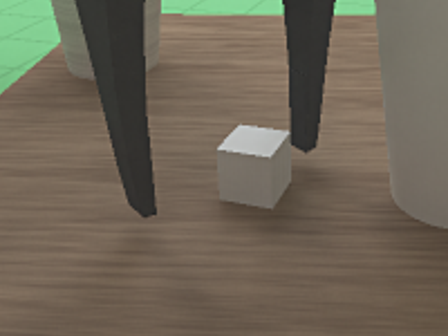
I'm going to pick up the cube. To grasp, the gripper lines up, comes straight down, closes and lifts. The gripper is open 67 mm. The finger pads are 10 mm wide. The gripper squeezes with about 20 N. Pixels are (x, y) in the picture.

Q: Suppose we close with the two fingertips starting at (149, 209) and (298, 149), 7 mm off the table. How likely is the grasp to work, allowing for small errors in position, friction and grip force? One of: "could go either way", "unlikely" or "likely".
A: could go either way
